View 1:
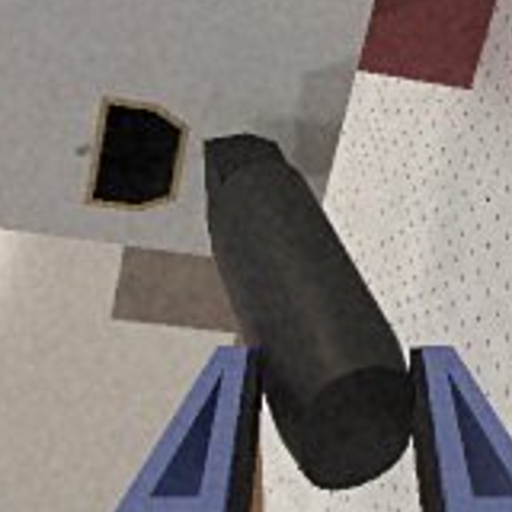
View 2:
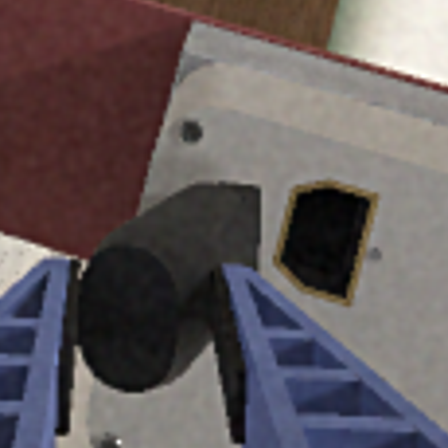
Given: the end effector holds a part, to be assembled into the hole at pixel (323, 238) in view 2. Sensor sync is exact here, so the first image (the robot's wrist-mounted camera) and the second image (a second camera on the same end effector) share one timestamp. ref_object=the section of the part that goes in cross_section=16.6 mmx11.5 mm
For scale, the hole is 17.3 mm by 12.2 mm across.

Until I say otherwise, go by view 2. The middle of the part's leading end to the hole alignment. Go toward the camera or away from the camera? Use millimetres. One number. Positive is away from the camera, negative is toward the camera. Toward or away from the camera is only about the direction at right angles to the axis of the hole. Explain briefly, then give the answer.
View 2: tip at (226, 233), hole at (323, 238)
View 1: tip at (241, 179), hole at (138, 157)
Let g be the gap along the axis, d the offset away from view 2's camera, and s the offset to the right in view 2
s ≈ -16.1 mm
In view 2 it looks -3.2 mm out along the axis: 0.29 g + 0.95 d + 0.13 s = -3.2
In view 1 it looks 0.9 mm out along the axis: 0.48 g - 0.83 d + 0.29 s = 0.9
Solving: g = 6.3 mm, d = -3.1 mm
So: +3.1

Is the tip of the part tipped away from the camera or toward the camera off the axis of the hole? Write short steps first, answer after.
Tip at (226, 233)
50 mm back along its center line: (128, 316)
If it were straight, that would be at (219, 359)
The difference has a component of 40.2 px toward the camera
At about 8.39 px/mm, that's 40.2 / 8.39 = 4.8 mm
Its back end leans asin(4.8 / 50) = 6° that way, so its tip points away from the camera
So: away

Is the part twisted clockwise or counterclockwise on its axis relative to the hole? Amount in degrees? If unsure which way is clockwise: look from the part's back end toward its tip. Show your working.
Across its tip, its midline runs from (224, 286) to (228, 182)
Matched to the hole, that would run from (213, 283) to (239, 184)
So it's rolled about 13° counterclockwise
So: counterclockwise, 13°

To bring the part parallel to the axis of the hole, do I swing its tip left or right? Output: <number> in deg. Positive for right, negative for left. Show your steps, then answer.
Tip at (226, 233)
50 mm back along its center line: (128, 316)
If it were straight, that would be at (219, 359)
The difference has a component of 88.6 px left
At about 8.06 px/mm, that's 88.6 / 8.06 = 11.0 mm
Its back end leans asin(11.0 / 50) = 13° that way, so its tip points right
So: -13

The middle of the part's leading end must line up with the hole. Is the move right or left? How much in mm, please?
right, 16.1 mm

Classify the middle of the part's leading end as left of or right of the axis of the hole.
left
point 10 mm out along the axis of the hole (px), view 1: (132, 189)
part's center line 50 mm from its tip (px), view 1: (356, 424)
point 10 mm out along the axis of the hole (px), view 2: (327, 257)
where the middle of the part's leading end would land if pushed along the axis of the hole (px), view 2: (227, 222)
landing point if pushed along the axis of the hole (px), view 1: (240, 159)
